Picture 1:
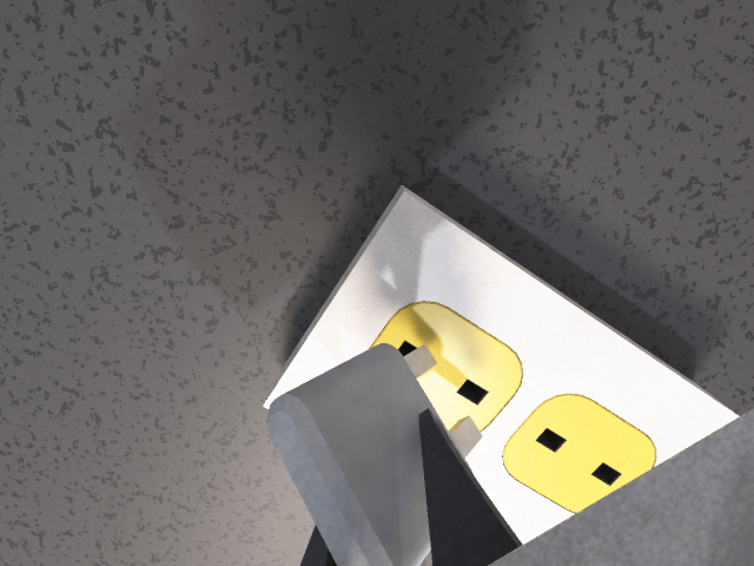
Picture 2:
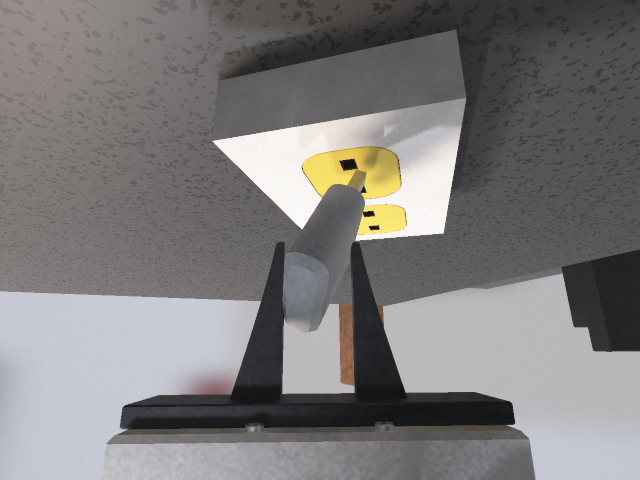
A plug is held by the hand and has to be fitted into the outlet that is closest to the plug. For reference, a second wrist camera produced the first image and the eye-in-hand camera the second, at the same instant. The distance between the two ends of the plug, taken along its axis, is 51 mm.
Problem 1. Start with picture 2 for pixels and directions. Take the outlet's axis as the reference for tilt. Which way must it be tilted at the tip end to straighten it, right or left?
left
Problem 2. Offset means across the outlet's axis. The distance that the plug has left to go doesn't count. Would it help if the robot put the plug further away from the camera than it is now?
No
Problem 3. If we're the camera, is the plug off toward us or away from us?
away from us
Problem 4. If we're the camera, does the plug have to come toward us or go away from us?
toward us
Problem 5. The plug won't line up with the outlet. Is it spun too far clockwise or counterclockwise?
It's spun 16° too far clockwise.
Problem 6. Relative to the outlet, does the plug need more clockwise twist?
No.
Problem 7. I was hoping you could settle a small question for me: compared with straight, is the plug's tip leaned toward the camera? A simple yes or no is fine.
No
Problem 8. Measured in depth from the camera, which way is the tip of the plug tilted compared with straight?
Away from the camera
